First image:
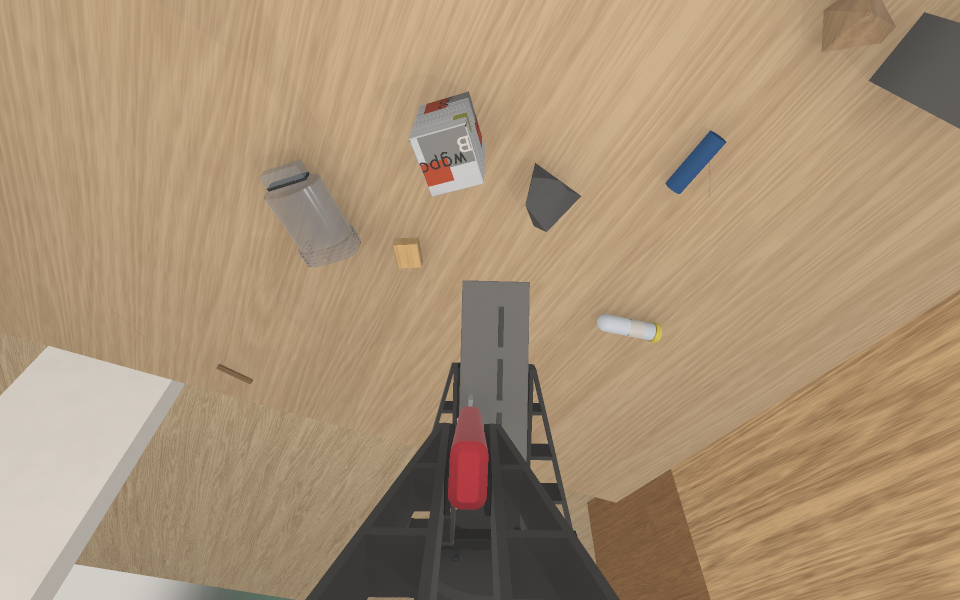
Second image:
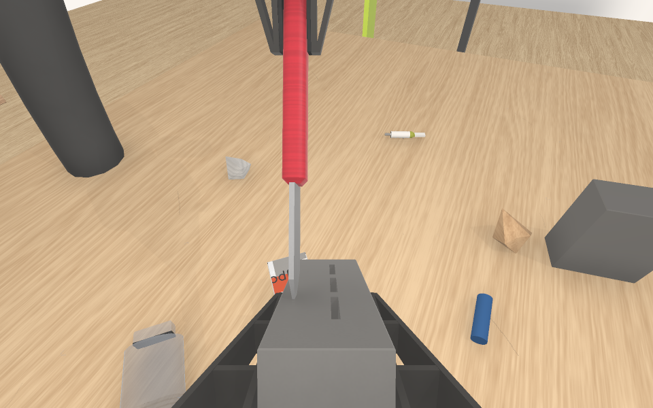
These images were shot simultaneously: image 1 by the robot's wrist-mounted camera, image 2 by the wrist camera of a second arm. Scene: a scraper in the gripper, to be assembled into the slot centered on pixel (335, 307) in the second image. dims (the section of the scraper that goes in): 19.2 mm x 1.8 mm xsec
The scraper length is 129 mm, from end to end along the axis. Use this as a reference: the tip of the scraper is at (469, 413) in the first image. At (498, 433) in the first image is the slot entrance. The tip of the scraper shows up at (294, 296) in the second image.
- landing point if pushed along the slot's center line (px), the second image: (294, 297)
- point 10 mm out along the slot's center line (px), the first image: (499, 438)
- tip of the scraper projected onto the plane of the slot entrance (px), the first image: (469, 413)
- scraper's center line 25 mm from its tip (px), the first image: (469, 419)

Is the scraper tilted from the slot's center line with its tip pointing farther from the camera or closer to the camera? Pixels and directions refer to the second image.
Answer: closer

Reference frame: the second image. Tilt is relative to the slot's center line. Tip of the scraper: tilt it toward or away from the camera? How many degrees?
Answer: Away, 5°

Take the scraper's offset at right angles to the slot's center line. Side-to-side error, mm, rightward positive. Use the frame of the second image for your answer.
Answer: -14 mm
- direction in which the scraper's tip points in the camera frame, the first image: [-0.02, 0.14, 0.99]

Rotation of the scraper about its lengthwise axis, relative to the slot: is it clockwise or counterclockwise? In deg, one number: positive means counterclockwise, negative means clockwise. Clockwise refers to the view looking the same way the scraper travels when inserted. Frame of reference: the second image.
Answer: -1

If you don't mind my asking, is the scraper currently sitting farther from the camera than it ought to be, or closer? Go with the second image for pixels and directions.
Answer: farther

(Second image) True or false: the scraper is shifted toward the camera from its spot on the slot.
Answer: False
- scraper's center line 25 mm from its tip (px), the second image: (295, 226)
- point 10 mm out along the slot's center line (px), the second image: (335, 277)
